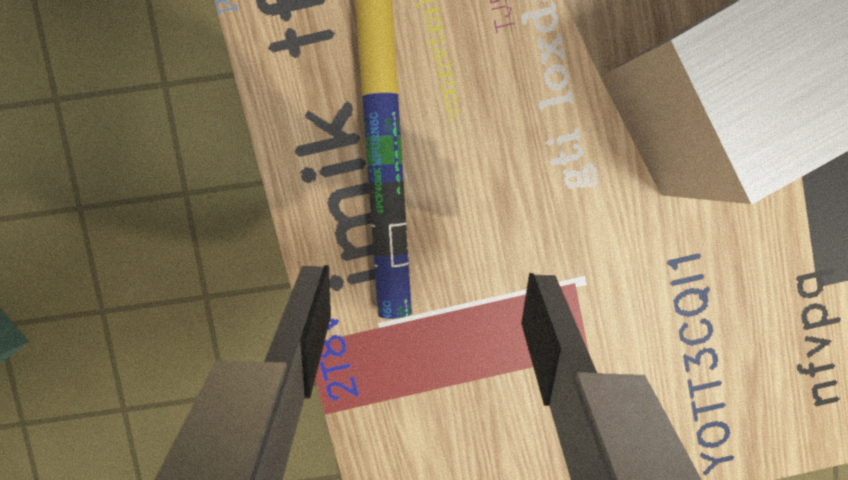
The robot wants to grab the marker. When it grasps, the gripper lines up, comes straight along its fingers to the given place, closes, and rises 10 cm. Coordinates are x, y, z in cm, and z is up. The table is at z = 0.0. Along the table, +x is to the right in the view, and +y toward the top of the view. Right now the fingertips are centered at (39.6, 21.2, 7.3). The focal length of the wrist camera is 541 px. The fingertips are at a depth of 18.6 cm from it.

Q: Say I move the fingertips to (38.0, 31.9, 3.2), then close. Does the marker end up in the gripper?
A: No

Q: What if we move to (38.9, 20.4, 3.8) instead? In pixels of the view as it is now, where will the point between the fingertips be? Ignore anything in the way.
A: (407, 294)

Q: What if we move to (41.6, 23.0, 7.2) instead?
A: (486, 241)

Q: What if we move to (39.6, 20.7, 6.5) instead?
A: (427, 302)

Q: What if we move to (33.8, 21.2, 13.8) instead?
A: (177, 362)

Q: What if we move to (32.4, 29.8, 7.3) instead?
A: (205, 34)

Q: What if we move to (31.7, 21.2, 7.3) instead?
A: (196, 295)

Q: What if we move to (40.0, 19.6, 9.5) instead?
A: (442, 362)
